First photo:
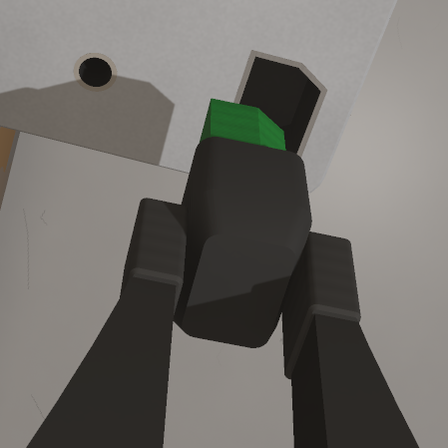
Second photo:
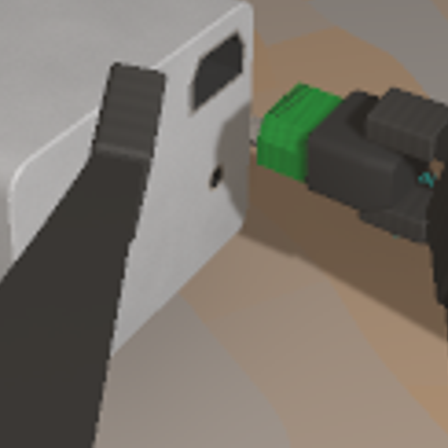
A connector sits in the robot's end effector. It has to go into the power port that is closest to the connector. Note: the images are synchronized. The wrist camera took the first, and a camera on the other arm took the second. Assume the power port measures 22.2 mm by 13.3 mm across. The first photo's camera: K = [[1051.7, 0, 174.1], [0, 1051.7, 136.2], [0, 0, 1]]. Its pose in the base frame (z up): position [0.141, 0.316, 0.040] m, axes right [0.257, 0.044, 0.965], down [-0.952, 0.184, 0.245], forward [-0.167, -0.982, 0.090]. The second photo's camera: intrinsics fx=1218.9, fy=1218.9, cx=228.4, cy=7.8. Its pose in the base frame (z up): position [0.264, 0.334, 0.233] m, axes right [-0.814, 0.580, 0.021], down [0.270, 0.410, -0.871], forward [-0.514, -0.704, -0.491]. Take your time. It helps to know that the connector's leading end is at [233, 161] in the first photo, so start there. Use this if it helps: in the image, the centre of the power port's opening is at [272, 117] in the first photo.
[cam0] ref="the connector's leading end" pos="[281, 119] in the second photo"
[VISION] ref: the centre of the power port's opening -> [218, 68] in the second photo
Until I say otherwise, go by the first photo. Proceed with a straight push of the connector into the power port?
Not yet. Turn the connector 2.8° clockwise, as seen from its back end. Shift the connector 0.7 cm right and 0.3 cm away from the camera. Then push it straight in.
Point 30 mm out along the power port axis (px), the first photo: [277, 212]
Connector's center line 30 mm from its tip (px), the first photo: [237, 272]
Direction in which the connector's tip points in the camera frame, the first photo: [0.03, -0.50, 0.86]
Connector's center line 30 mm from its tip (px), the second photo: [392, 161]
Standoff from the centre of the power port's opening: 1.9 cm
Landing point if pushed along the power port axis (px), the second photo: [217, 94]
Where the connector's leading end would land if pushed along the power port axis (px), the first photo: [234, 106]
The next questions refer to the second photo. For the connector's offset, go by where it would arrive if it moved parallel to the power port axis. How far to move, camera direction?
4 mm toward the camera.
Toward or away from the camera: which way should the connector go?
Toward the camera
